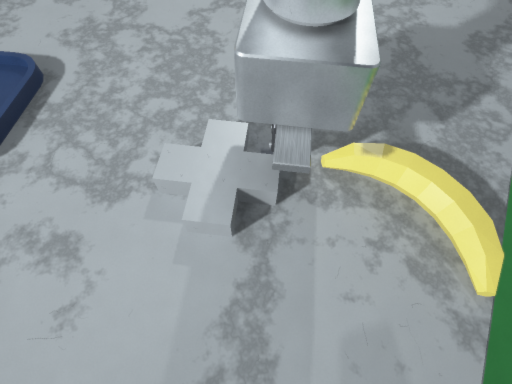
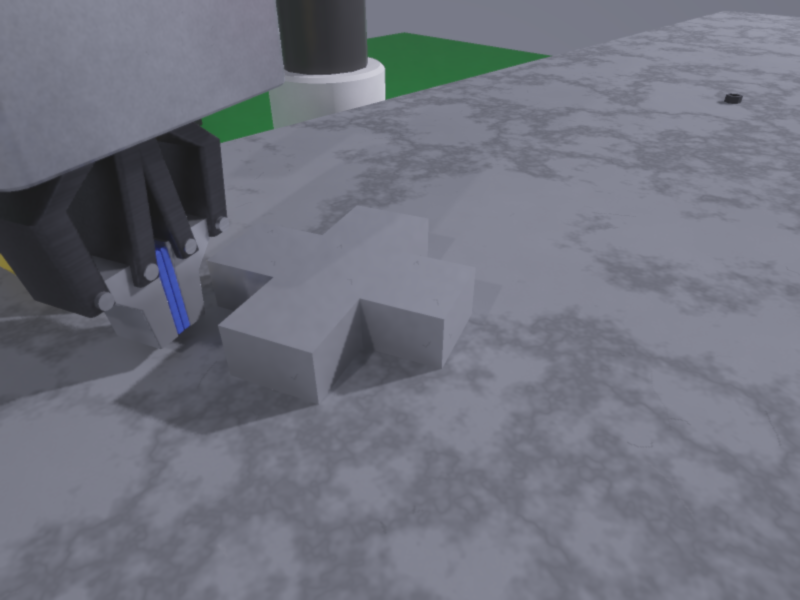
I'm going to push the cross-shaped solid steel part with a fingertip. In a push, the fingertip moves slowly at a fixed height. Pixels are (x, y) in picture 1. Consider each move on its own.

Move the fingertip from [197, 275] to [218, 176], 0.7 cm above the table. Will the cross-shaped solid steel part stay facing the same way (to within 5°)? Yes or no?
Yes

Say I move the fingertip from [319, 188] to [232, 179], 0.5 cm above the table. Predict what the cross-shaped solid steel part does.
It slides along with almost no turn.

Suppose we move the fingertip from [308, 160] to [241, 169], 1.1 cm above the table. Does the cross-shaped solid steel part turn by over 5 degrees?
No.
